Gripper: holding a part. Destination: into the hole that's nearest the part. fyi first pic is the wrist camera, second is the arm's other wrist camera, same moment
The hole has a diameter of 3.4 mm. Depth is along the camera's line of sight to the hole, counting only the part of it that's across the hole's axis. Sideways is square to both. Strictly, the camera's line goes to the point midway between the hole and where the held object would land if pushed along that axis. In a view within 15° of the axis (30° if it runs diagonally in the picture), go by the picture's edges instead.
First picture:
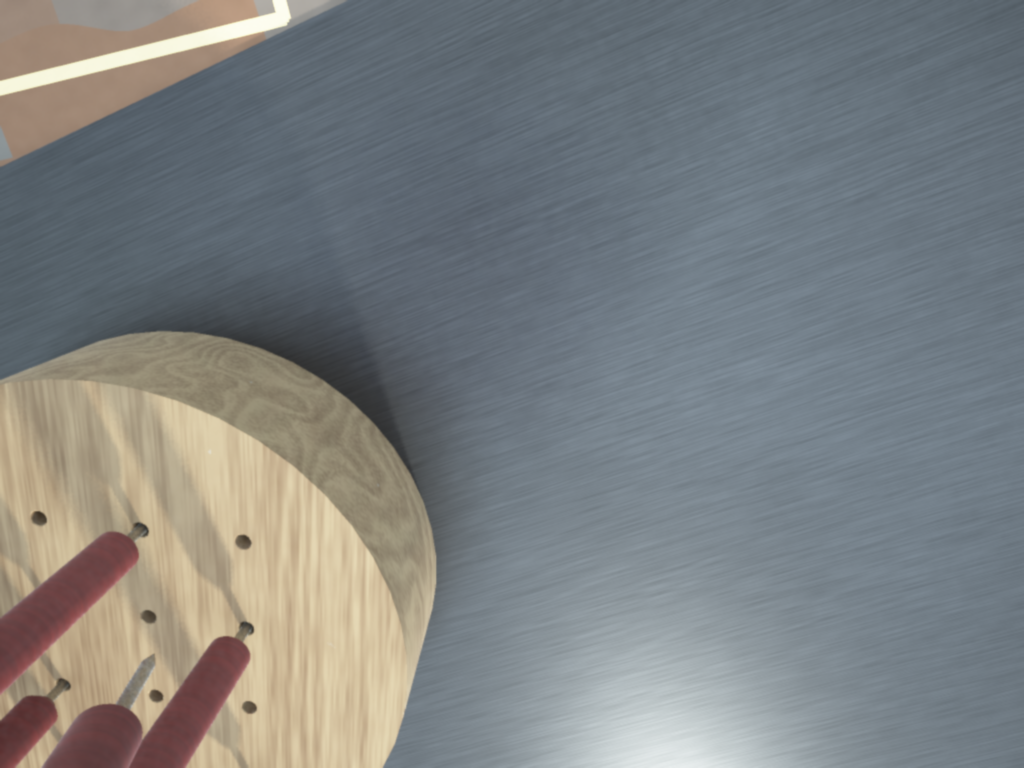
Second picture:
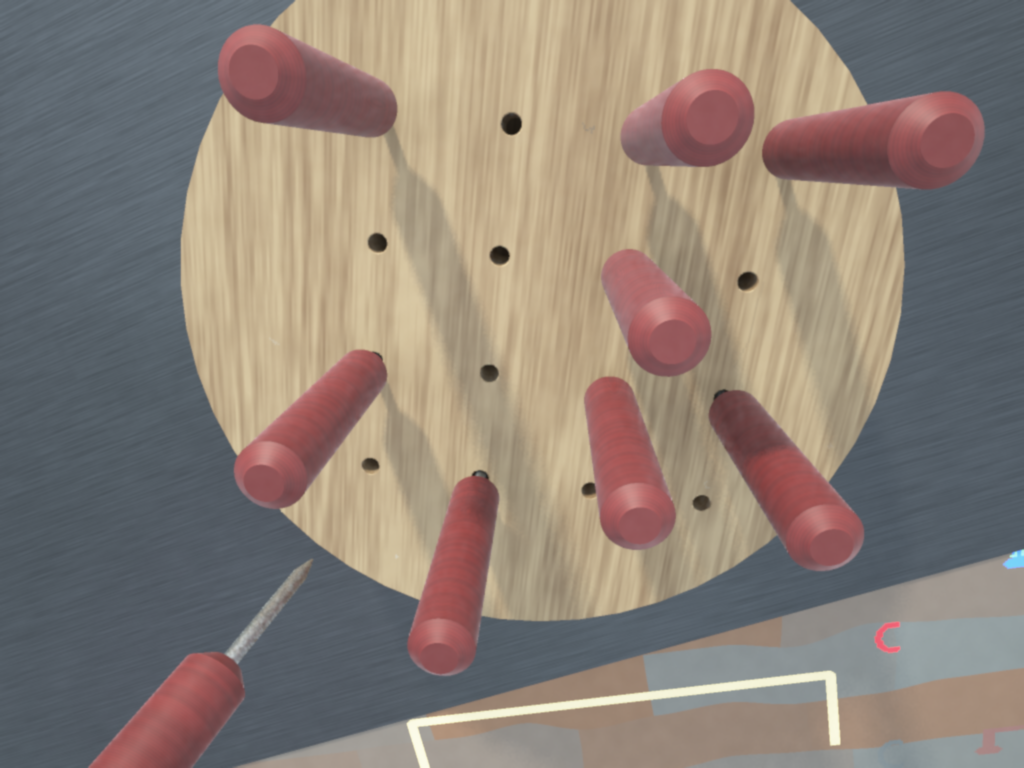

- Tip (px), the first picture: (154, 654)
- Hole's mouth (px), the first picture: (242, 542)
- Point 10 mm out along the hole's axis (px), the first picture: (219, 570)
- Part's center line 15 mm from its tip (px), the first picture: (121, 708)
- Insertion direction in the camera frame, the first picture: [0.06, -0.31, 0.95]
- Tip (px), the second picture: (312, 559)
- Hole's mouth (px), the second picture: (370, 466)
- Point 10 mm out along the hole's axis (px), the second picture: (356, 490)
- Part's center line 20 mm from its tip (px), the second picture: (220, 671)
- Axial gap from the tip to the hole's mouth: 32.8 mm
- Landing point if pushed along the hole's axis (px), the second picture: (369, 464)
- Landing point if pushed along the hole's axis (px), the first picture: (243, 543)
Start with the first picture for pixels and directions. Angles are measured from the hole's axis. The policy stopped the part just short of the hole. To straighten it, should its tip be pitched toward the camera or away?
Its tip should be pitched toward the camera.
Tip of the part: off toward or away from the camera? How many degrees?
Away, 20°
